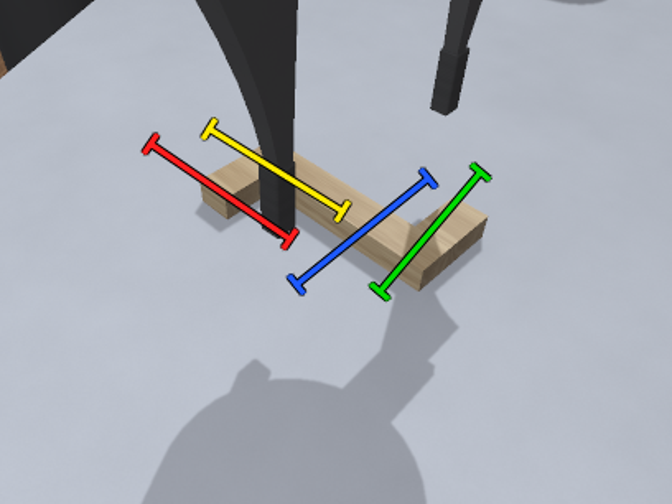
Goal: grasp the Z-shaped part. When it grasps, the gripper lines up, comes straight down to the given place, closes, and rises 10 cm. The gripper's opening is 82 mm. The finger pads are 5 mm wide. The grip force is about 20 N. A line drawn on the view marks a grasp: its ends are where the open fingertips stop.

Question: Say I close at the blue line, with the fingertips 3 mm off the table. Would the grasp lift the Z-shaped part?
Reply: Yes
